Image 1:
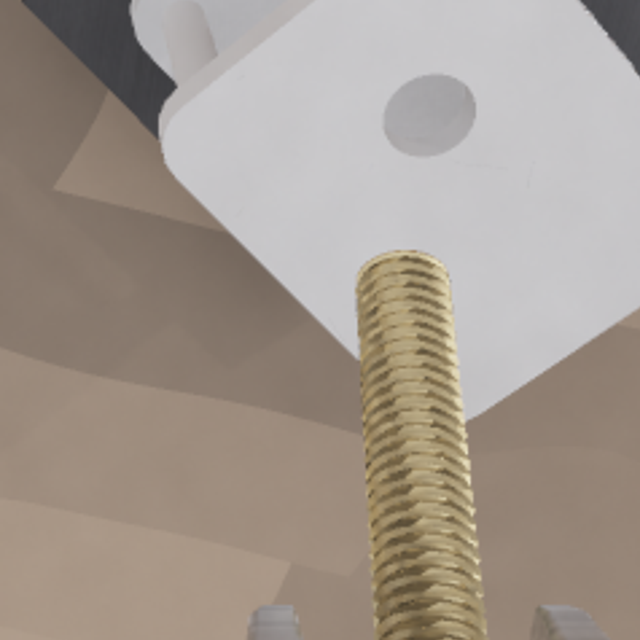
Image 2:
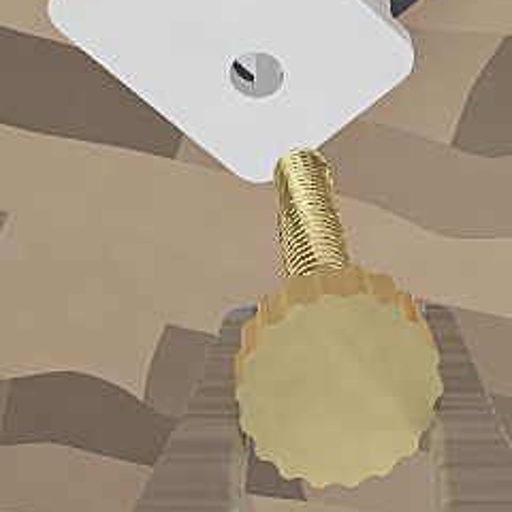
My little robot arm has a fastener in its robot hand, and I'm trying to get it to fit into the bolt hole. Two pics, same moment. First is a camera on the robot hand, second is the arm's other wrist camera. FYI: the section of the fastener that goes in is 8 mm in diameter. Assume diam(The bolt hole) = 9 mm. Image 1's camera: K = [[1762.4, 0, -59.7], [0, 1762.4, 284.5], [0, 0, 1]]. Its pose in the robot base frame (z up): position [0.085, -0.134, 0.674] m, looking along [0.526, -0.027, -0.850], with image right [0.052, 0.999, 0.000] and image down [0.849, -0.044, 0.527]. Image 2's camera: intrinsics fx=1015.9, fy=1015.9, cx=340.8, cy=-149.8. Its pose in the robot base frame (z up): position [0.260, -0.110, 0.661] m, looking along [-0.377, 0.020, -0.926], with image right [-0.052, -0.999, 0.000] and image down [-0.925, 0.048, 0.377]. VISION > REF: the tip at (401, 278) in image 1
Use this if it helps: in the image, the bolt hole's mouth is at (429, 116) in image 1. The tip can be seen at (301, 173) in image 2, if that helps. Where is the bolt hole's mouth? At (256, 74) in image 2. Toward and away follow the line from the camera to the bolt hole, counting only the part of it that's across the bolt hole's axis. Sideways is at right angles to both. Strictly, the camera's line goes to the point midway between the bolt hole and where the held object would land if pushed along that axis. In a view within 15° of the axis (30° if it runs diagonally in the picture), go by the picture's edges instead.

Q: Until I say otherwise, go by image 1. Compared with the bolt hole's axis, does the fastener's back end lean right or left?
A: left
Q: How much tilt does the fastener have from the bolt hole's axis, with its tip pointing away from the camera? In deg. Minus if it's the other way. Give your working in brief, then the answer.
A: Tip at (401, 278)
30 mm back along its center line: (425, 580)
If it were straight, that would be at (496, 502)
The difference has a component of 60.0 px away from the camera
At about 10.6 px/mm, that's 60.0 / 10.6 = 5.7 mm
Its back end leans asin(5.7 / 30) = 11° that way, so its tip points towards the camera
So: -11
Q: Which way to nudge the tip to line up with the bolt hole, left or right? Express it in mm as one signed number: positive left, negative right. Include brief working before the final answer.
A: Tip at (401, 278), bolt hole at (429, 116)
Gap along the axis ≈ 26.7 mm
Pushed straight in, it lands at (341, 135)
Its miss has a component of 88.0 px left
Scale that way ≈ 10.64 px/mm
Offset = 88.0 / 10.64 = 8.3 mm
So: -8.3
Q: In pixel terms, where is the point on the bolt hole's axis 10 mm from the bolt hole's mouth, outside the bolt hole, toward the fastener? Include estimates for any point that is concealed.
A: (454, 164)
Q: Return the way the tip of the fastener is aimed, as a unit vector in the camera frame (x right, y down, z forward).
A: [0.11, -0.74, 0.66]
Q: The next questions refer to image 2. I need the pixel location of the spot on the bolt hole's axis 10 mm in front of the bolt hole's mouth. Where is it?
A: (251, 112)
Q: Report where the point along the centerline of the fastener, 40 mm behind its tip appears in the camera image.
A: (331, 339)
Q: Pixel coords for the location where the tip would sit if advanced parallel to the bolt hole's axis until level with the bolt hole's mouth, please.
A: (307, 64)
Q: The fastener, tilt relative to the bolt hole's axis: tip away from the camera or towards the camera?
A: away
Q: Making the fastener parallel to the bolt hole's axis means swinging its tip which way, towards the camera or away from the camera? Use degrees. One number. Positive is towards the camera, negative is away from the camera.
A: 17
